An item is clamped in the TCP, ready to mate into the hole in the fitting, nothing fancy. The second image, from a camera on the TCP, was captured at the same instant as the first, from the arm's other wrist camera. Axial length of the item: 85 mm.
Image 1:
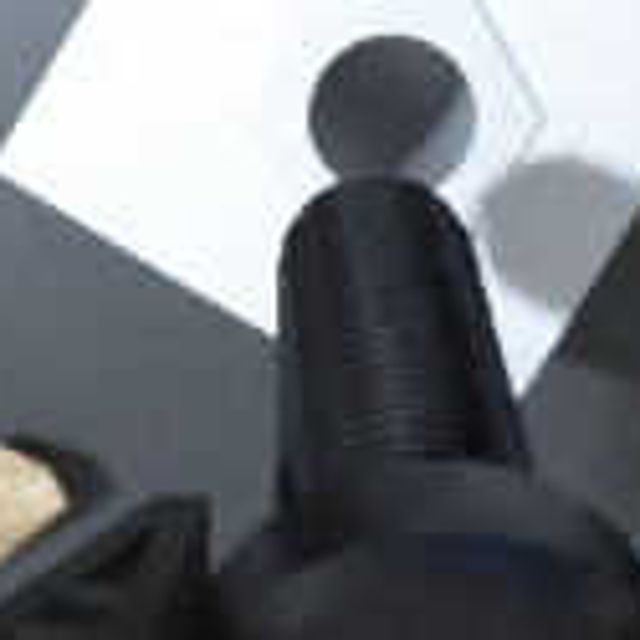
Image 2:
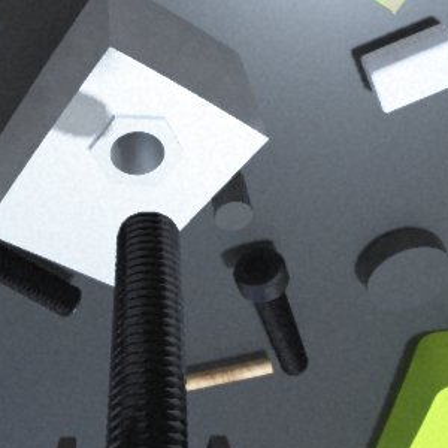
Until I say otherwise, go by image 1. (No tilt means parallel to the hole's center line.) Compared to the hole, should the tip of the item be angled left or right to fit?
Right.

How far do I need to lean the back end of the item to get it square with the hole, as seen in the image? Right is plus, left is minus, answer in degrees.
-3°

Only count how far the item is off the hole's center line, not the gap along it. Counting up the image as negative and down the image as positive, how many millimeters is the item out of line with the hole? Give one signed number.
+5 mm

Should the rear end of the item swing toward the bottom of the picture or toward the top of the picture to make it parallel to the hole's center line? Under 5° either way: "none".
none

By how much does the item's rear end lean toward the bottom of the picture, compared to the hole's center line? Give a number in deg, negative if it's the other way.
4
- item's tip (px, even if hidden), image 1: (376, 262)
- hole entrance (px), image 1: (392, 117)
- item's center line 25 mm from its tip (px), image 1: (389, 364)
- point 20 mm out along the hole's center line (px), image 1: (388, 153)
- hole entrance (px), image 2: (137, 153)
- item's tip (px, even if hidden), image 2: (148, 234)
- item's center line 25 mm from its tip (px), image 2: (148, 305)
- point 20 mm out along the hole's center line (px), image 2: (140, 196)
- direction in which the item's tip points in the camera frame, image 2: [0.06, -0.71, 0.71]
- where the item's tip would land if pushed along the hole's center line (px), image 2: (140, 139)
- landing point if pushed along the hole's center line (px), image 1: (385, 170)

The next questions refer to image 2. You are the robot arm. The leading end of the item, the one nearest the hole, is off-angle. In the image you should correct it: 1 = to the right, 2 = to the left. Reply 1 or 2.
2

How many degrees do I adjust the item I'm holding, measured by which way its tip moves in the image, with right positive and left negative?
-3°

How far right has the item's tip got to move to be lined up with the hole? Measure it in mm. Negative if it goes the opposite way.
-1

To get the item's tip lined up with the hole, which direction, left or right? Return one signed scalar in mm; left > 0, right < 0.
1
